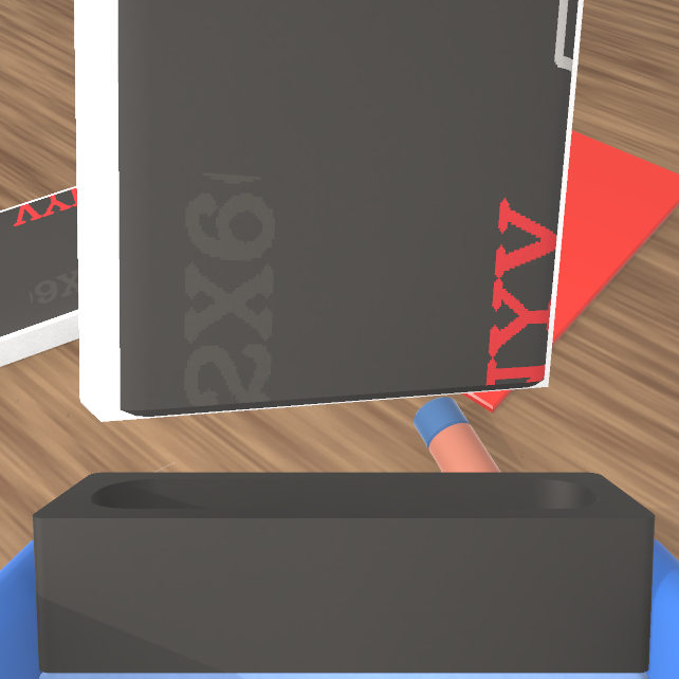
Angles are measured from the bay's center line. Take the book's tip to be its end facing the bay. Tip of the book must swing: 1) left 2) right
2

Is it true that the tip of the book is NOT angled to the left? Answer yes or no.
no

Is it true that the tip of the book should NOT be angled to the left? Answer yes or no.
yes

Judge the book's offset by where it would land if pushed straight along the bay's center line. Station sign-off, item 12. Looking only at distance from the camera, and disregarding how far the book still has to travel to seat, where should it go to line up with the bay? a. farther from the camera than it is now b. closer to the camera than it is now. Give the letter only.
a

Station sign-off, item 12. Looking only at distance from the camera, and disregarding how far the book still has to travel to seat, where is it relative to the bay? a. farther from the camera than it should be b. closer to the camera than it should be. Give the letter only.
b

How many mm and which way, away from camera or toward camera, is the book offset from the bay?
3.2 mm toward the camera.

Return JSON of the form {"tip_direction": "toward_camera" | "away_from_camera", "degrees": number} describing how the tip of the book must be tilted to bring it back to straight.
{"tip_direction": "toward_camera", "degrees": 4}

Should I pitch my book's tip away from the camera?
No.
